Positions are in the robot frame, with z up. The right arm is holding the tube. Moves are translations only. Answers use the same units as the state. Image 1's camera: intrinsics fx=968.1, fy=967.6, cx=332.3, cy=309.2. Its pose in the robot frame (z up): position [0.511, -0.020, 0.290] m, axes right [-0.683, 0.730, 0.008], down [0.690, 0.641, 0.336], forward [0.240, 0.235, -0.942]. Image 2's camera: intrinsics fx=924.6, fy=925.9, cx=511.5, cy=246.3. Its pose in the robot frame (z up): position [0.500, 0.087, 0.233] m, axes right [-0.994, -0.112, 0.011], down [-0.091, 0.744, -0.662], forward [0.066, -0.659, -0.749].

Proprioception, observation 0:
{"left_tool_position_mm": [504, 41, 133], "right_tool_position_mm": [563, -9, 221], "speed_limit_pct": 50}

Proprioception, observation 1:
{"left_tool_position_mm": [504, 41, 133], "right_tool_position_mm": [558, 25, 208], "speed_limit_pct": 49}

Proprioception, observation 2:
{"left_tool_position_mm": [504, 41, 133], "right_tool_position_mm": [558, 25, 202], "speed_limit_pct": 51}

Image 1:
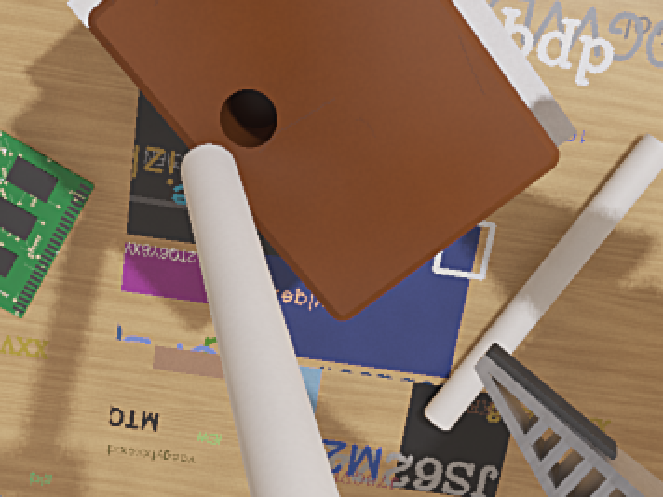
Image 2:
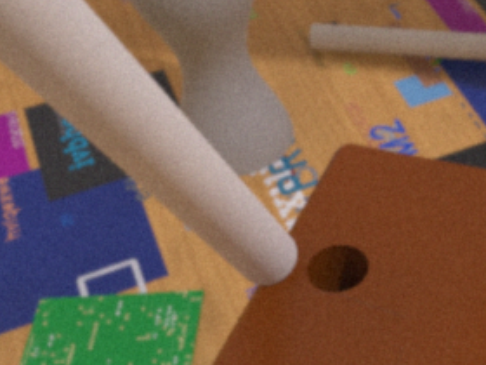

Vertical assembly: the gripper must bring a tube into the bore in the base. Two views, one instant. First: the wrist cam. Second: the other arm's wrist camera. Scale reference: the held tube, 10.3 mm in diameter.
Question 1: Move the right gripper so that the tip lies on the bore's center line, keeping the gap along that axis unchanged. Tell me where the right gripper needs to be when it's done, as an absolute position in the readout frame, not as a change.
[546, 24, 202]
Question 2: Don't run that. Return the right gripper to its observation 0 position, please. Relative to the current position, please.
[5, -34, 19]
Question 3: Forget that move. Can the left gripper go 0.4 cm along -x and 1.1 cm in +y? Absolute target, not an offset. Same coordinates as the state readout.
[500, 52, 133]
